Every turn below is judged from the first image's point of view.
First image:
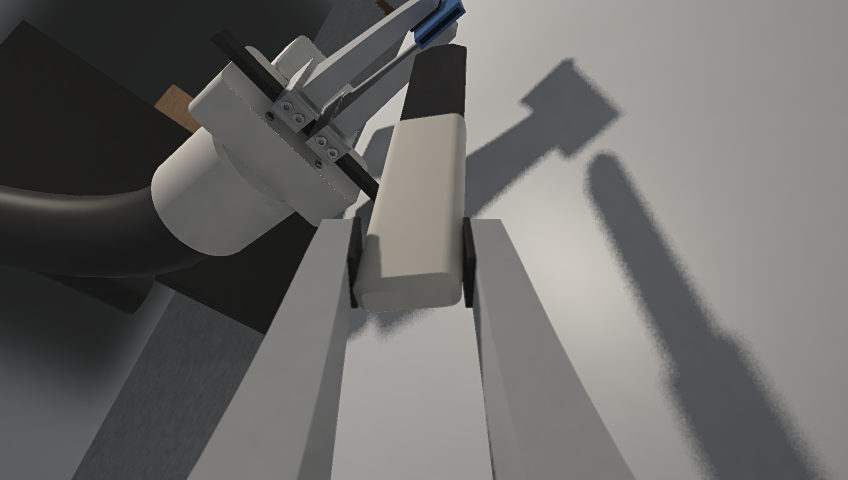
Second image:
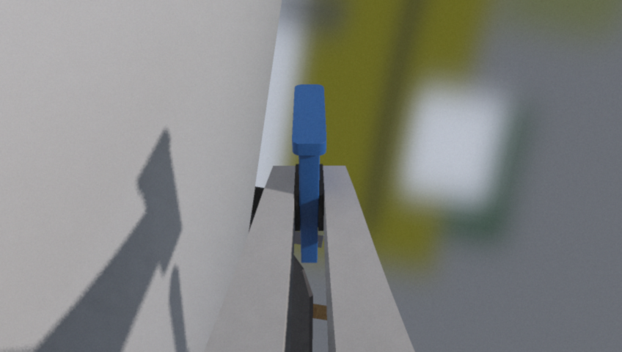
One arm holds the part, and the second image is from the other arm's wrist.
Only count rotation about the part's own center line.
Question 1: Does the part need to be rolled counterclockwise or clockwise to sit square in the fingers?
Clockwise
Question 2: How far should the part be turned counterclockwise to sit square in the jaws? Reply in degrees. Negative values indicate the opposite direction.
-11
